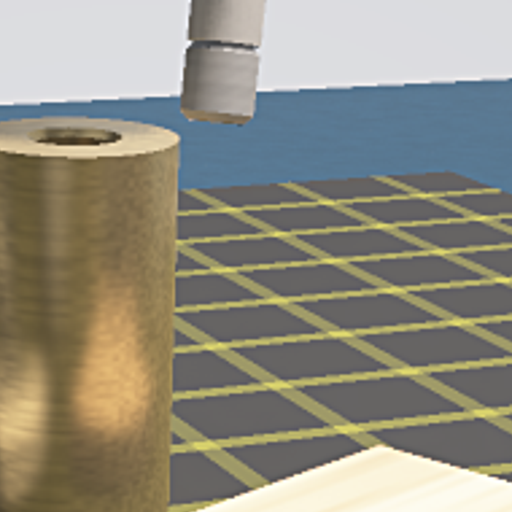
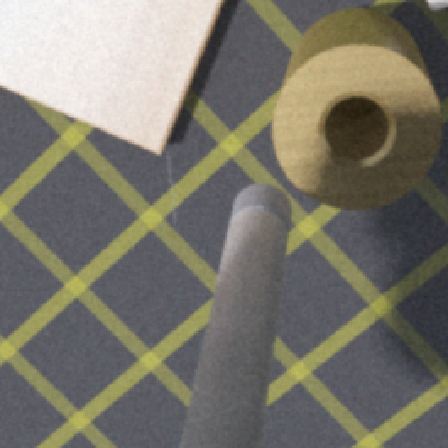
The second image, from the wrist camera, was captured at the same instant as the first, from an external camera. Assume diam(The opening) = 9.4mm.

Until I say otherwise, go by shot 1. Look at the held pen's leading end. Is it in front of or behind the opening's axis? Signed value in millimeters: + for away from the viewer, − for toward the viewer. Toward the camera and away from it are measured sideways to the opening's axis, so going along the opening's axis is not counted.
6.4
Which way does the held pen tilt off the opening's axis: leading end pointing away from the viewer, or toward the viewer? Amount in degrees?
toward, 11 deg
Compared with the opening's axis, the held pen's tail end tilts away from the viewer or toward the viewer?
away
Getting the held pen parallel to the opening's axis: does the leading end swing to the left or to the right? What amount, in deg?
right, 5 deg
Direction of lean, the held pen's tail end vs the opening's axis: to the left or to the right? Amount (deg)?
right, 5 deg
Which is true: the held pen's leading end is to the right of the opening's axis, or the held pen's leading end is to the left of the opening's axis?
right
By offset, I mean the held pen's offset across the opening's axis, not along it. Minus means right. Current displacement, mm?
-16.3 mm
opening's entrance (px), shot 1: (73, 136)
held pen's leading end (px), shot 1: (215, 121)
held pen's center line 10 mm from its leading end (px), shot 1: (224, 33)
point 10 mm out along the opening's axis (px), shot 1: (74, 46)
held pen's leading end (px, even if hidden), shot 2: (263, 206)
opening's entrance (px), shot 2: (356, 129)
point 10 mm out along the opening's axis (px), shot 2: (356, 145)
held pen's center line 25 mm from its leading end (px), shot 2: (247, 297)
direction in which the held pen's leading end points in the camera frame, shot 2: [0.12, -0.55, 0.82]
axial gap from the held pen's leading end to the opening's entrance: 0.8 mm
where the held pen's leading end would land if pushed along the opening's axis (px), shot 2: (263, 204)
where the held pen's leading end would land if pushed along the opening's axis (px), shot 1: (215, 129)
